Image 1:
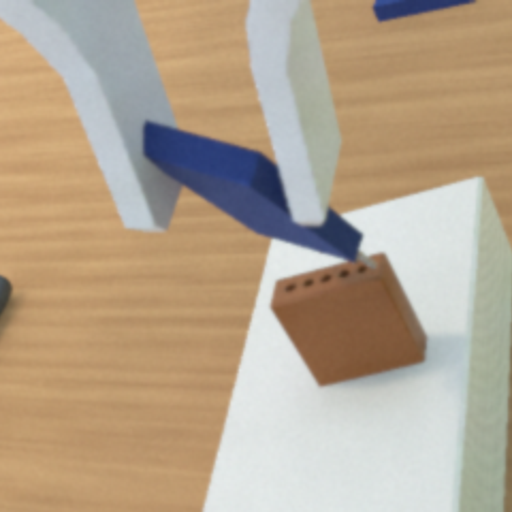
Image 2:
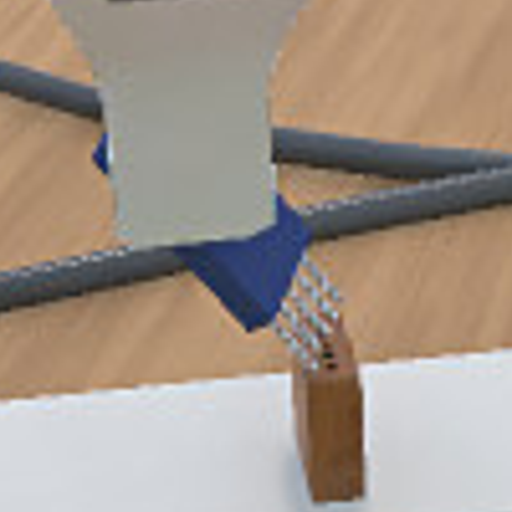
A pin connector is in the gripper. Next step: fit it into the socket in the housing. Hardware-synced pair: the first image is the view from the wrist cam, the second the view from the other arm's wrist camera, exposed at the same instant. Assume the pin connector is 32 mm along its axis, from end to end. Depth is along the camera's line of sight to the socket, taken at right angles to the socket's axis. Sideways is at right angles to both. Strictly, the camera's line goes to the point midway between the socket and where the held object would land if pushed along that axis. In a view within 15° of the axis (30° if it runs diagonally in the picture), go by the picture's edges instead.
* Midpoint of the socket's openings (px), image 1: (326, 277)
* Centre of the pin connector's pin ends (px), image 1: (338, 254)
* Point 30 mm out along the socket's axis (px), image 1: (202, 58)
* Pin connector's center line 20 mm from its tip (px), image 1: (258, 197)
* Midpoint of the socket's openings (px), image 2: (323, 344)
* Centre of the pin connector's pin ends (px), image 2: (327, 334)
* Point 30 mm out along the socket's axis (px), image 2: (311, 72)
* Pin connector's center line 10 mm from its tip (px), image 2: (267, 266)
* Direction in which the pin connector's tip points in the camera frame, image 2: [0.63, 0.66, 0.42]
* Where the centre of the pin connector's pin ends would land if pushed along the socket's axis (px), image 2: (328, 357)
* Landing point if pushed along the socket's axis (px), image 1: (347, 272)
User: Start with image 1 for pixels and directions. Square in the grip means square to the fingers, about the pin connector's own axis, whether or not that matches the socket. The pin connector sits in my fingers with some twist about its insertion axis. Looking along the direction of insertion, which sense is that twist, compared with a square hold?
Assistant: Clockwise
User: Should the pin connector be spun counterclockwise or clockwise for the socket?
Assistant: Counterclockwise
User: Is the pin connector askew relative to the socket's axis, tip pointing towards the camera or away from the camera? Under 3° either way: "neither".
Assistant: Away
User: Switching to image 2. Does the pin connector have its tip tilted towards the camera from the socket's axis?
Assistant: No
